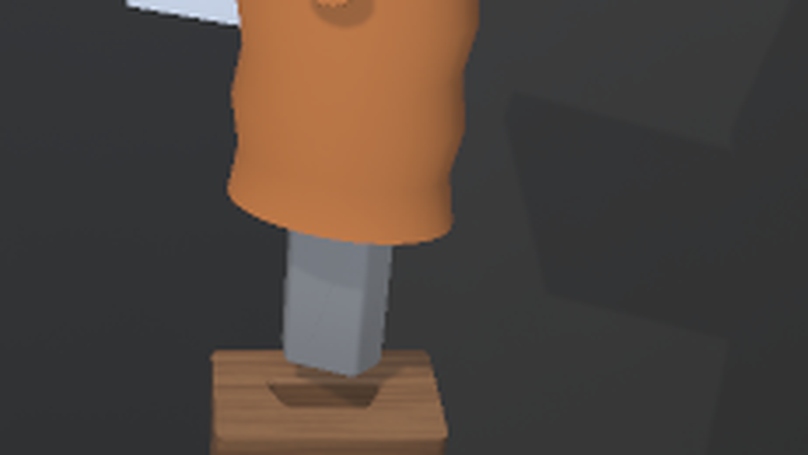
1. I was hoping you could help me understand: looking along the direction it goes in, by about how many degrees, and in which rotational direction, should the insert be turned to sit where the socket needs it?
24° counterclockwise
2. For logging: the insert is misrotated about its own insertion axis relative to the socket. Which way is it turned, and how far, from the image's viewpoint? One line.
clockwise 24 degrees
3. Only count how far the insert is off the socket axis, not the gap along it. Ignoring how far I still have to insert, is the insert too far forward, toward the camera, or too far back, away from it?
It's too far back.
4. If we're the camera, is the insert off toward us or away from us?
away from us
